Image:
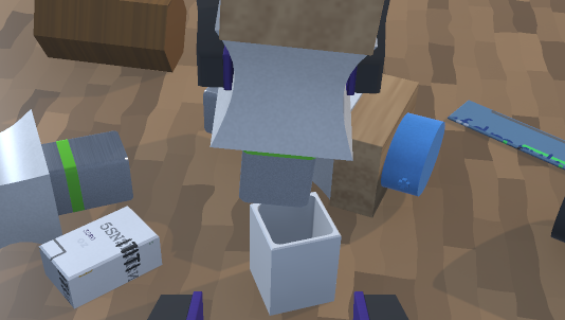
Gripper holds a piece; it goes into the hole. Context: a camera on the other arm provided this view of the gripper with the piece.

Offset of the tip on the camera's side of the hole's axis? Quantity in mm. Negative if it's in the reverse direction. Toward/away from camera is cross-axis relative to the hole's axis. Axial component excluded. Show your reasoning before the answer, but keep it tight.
Tip at (274, 182), hole at (294, 219)
Gap along the axis ≈ 21.1 mm
Pushed straight in, it lands at (272, 244)
Its miss has a component of 26.7 px closer to the camera
Scale that way ≈ 2.48 px/mm
Offset = 26.7 / 2.48 = 10.8 mm
Final answer: 10.8
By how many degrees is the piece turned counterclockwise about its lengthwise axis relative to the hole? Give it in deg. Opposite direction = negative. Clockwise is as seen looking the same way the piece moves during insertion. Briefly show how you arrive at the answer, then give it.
Across its tip, its midline runs from (242, 179) to (307, 185)
Matched to the hole, that would run from (243, 187) to (305, 177)
So it's rolled about 20° clockwise
Final answer: -20
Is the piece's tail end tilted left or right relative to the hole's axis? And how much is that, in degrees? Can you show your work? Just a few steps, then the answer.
Tip at (274, 182)
30 mm back along its center line: (287, 81)
If it were straight, that would be at (277, 75)
The difference has a component of 9.6 px right
At about 4.54 px/mm, that's 9.6 / 4.54 = 2.1 mm
Its tail end leans asin(2.1 / 30) = 4° that way, so its tip points left
Final answer: Right, 4°
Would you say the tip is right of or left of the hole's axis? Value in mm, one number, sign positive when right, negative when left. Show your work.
Tip at (274, 182), hole at (294, 219)
Gap along the axis ≈ 21.1 mm
Pushed straight in, it lands at (272, 244)
Its miss has a component of 20.8 px left
Scale that way ≈ 3.69 px/mm
Offset = 20.8 / 3.69 = 5.6 mm
Final answer: -5.6
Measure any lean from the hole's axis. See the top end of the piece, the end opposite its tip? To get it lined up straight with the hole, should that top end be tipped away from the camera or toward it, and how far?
Away from the camera, 4 degrees.
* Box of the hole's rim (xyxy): [255, 194, 335, 245]
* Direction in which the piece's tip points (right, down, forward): [-0.10, 0.66, 0.74]
